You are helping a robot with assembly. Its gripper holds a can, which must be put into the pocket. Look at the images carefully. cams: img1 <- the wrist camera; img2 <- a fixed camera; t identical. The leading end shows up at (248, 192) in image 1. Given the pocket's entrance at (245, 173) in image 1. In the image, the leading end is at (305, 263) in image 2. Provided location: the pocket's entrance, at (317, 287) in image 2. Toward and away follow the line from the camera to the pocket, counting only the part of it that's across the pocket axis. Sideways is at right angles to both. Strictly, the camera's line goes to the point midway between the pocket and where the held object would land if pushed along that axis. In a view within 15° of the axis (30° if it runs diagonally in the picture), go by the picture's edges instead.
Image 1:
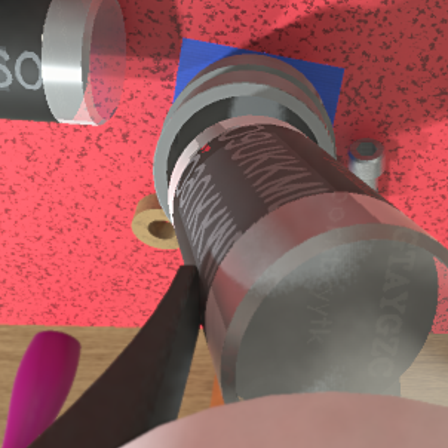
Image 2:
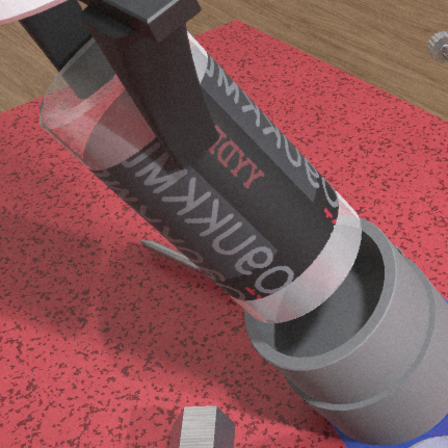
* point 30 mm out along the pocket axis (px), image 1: (242, 204)
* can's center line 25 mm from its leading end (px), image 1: (267, 220)
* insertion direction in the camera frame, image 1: [-0.07, -0.23, 0.97]
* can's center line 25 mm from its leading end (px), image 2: (256, 216)
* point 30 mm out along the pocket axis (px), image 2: (271, 240)
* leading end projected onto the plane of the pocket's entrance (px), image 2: (320, 279)
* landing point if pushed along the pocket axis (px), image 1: (249, 181)
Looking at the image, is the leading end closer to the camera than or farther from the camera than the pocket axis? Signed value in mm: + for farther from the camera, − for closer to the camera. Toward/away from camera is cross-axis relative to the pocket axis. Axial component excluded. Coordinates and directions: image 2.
1
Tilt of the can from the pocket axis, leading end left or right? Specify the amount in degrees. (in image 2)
1° right
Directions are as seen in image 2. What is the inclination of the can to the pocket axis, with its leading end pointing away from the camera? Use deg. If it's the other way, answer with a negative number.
-13
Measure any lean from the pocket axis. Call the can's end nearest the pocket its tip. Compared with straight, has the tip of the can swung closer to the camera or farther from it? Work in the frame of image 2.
closer
